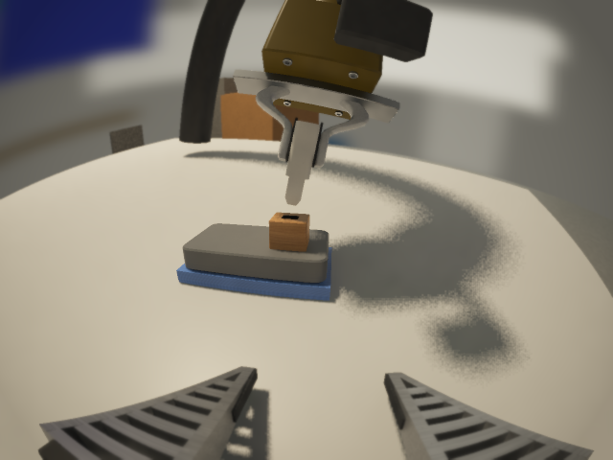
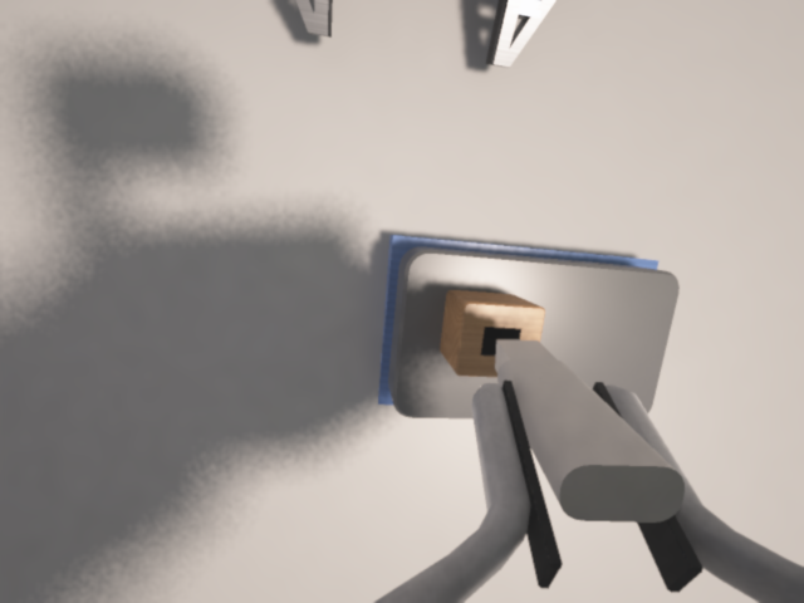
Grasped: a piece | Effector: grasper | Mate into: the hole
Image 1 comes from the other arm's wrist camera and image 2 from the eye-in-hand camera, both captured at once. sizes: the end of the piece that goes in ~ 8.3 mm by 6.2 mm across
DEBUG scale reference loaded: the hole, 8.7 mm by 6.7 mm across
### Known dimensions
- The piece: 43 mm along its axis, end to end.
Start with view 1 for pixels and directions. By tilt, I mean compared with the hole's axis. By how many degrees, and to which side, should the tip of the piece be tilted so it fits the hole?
9.6° to the right
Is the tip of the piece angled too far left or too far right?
Too far left
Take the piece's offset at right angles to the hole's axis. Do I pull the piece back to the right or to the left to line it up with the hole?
left
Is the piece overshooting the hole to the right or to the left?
right
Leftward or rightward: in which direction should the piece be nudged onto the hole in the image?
Leftward
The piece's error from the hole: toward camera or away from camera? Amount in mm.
Toward camera, 1.1 mm.
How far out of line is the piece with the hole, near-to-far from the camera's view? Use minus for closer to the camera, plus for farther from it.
-1.1 mm
